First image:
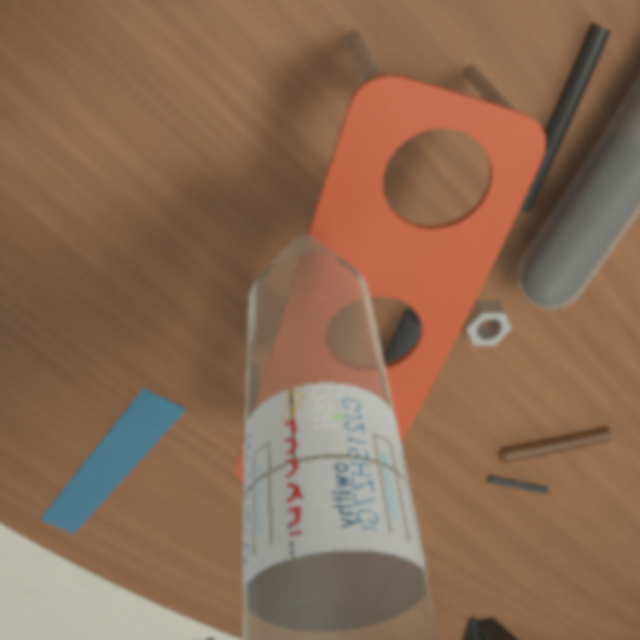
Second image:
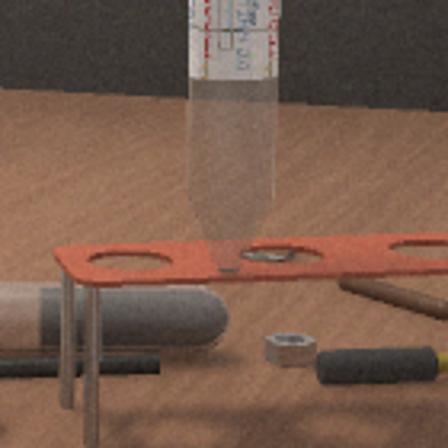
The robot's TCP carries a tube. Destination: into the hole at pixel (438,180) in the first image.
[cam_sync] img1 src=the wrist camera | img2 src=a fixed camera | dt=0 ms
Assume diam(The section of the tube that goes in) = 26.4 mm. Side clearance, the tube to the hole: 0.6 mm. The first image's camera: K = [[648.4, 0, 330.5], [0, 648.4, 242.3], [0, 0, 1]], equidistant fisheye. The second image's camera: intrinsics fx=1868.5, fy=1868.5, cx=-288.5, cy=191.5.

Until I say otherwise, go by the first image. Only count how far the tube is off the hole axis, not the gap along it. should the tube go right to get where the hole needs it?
yes

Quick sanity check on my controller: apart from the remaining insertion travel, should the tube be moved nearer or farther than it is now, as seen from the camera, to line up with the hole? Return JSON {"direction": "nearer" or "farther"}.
{"direction": "nearer"}

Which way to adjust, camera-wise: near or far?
Near.

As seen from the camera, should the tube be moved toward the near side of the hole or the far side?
near
